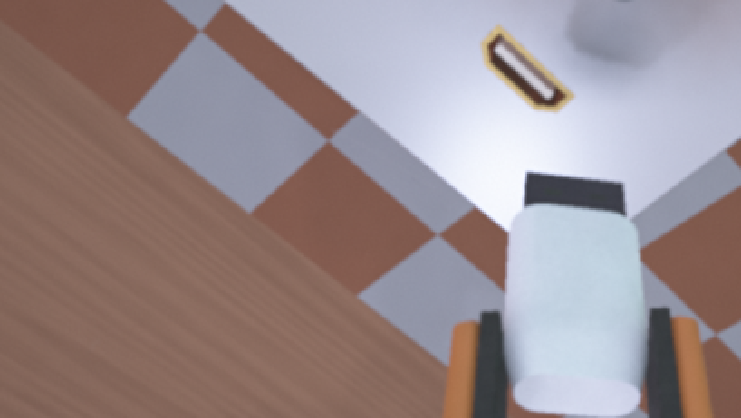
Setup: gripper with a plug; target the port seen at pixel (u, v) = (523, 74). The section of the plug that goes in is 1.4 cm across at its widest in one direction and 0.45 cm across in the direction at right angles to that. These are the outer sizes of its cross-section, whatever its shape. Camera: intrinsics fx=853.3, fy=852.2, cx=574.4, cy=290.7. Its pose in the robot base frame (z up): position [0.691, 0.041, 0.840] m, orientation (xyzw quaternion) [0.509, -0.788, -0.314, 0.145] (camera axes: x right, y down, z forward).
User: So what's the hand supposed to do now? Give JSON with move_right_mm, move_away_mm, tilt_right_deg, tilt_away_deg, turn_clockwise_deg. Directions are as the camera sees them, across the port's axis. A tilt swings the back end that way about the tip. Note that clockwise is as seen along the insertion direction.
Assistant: {"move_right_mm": -10.8, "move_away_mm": -5.8, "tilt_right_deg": -7, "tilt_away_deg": -5, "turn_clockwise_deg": 35}
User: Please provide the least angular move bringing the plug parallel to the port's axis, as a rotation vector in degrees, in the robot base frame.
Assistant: [-3, 8, 0]
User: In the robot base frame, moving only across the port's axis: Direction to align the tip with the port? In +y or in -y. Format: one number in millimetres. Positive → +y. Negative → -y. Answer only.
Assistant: 4.8
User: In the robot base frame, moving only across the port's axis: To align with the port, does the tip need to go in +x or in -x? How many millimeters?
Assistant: +x, 11.3 mm
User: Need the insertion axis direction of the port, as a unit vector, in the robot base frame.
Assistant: [0.00, 0.00, -1.00]
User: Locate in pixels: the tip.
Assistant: (572, 187)
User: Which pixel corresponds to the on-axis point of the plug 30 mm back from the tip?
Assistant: (576, 349)
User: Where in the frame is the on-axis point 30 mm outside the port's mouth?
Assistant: (492, 180)
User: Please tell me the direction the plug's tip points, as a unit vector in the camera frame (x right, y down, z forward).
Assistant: [-0.02, -0.72, 0.69]
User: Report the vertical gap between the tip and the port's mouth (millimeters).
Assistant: 18.7 mm
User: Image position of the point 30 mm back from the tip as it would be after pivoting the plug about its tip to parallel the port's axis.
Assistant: (548, 329)
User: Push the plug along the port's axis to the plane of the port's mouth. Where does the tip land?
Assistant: (583, 123)
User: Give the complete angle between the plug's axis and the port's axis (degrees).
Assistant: 9°
